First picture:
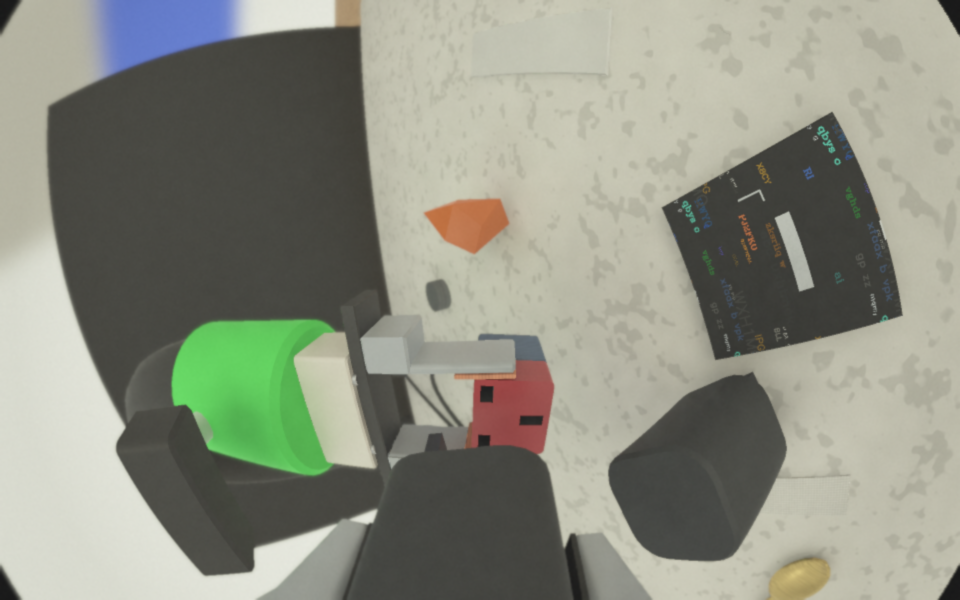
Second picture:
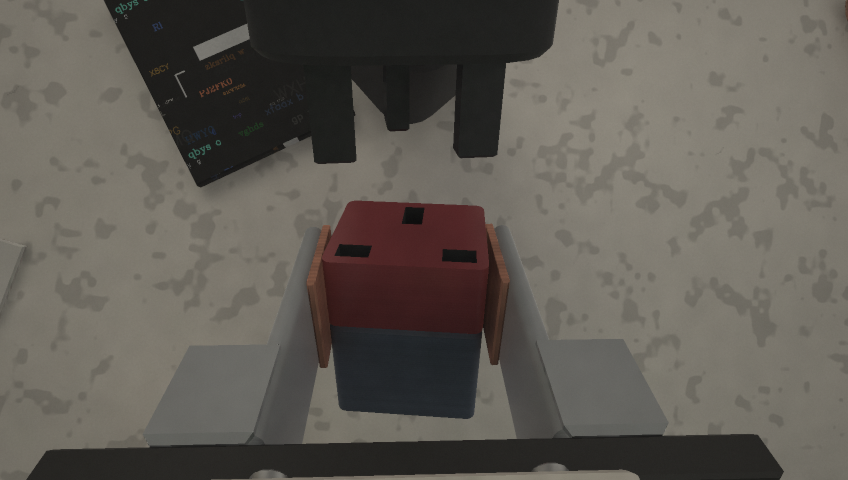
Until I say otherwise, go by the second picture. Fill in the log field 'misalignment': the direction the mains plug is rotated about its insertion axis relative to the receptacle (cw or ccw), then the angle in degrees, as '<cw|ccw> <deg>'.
ccw 12
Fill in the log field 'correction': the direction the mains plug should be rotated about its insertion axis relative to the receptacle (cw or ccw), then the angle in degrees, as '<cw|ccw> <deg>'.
cw 12
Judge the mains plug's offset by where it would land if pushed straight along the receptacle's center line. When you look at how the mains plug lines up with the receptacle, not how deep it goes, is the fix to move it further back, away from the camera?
Yes
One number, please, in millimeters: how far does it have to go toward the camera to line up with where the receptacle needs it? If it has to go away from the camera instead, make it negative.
-12 mm
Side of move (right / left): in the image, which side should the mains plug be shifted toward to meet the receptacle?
Right
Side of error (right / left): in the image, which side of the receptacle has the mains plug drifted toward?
Left
